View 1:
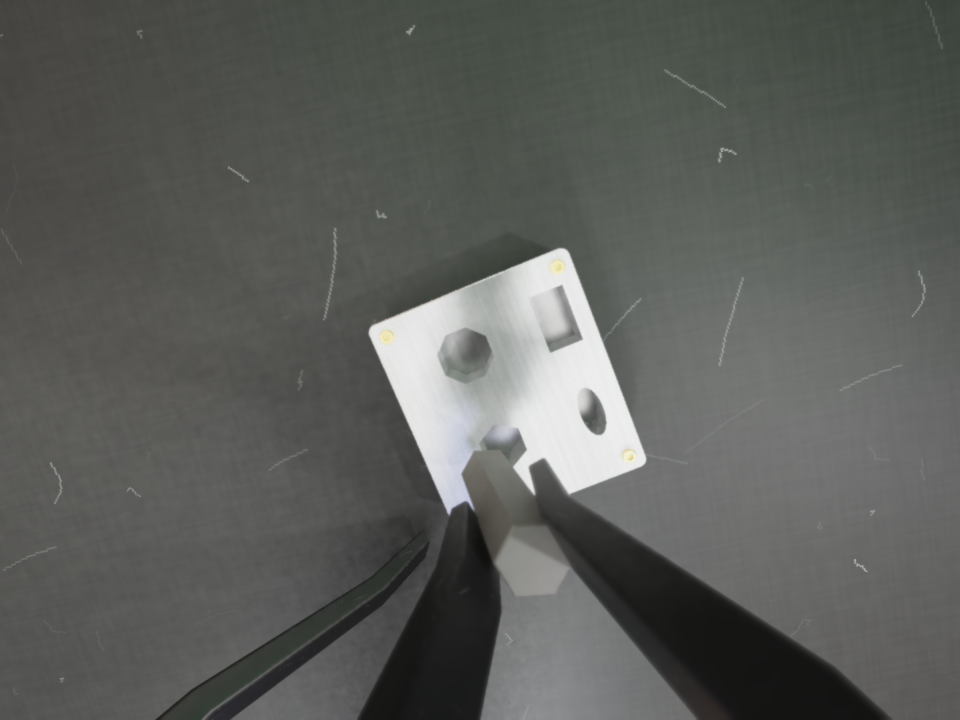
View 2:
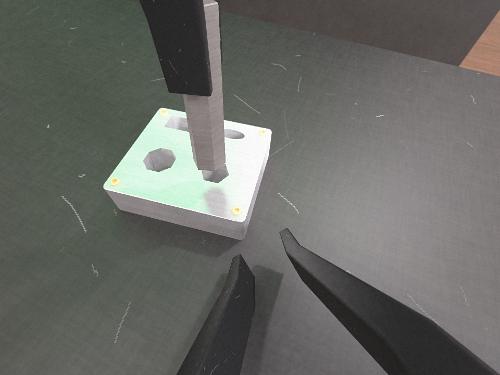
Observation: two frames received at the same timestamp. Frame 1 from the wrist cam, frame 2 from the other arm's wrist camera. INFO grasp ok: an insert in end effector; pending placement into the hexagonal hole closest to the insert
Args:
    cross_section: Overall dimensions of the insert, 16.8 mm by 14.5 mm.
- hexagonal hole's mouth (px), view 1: [503, 446]
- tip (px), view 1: [486, 472]
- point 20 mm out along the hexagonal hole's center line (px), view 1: [505, 466]
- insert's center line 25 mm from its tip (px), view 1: [499, 495]
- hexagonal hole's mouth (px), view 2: [214, 171]
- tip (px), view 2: [209, 161]
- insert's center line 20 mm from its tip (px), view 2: [206, 127]
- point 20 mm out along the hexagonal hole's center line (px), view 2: [211, 147]
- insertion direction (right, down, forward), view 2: [-0.04, 0.58, 0.82]
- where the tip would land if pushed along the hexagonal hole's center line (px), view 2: [212, 181]
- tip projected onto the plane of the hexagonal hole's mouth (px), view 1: [486, 455]
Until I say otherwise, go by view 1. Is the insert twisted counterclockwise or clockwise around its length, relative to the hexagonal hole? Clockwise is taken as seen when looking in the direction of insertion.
counterclockwise
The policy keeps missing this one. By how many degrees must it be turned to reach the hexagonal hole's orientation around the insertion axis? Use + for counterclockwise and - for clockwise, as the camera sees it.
-8°
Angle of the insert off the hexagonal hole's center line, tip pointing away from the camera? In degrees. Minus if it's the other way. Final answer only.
5
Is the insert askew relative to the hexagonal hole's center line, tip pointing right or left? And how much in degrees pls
8° left
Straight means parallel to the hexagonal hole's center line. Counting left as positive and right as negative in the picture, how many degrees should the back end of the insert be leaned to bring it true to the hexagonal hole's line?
8°
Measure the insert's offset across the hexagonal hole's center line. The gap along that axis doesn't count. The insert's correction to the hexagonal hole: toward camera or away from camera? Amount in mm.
Toward camera, 2.8 mm.
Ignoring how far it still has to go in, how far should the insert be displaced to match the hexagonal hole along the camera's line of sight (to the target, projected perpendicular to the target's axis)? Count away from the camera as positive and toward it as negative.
-2.8 mm
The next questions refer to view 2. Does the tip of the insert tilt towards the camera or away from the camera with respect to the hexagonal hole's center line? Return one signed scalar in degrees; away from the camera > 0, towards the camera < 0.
-9
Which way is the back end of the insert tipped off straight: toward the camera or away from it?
The back end is tipped away from the camera.
